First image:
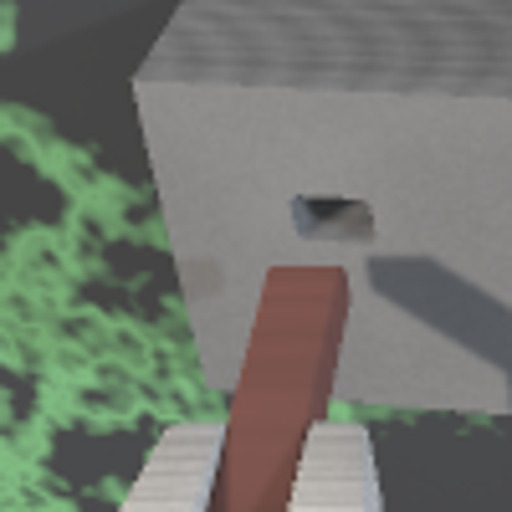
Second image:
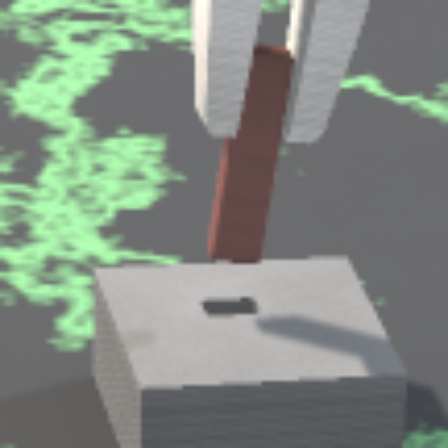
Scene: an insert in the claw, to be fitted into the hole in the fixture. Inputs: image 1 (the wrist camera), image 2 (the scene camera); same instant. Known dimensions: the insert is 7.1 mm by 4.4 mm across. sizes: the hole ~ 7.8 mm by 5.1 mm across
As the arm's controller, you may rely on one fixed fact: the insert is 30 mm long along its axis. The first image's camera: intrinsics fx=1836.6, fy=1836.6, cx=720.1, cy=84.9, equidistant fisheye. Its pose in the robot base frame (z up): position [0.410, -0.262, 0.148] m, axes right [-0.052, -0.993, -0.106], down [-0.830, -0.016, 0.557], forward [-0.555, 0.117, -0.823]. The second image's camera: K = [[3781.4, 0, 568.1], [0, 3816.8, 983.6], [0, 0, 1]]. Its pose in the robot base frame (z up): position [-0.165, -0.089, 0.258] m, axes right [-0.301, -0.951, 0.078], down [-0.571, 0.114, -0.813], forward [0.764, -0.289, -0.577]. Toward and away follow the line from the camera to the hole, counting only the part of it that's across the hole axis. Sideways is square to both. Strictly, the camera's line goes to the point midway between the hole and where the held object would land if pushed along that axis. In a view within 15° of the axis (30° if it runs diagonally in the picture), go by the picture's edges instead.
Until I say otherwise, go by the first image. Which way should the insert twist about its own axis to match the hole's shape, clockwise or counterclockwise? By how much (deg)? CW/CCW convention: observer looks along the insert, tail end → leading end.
0°
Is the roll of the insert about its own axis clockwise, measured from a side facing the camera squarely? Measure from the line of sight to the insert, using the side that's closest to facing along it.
no
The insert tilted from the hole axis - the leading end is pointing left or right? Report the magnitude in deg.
left, 7°
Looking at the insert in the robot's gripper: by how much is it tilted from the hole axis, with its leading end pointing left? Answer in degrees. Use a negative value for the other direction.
7
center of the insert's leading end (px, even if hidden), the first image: (310,281)
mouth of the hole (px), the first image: (332,219)
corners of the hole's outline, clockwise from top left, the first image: (288,194), (369,200), (377,244), (296,239)
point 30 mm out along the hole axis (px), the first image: (233,452)
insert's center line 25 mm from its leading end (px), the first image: (262,488)
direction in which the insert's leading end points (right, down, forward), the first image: [-0.02, -0.56, 0.83]
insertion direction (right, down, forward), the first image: [0.11, -0.56, 0.82]
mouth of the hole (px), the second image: (230,306)
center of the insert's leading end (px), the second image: (233,257)
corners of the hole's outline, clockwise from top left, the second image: (200,300), (254,297), (261,313), (207,316)
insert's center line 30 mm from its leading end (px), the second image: (266,52)
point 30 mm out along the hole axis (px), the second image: (236,103)
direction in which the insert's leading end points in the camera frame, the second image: [-0.20, 0.81, 0.54]
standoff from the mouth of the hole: 7.8 mm
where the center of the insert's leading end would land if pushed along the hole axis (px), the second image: (231,309)
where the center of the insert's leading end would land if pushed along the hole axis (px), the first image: (333,226)
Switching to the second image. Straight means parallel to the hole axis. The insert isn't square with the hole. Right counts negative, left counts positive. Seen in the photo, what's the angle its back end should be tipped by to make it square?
7°
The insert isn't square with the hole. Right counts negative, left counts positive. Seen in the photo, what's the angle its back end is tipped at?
-7°
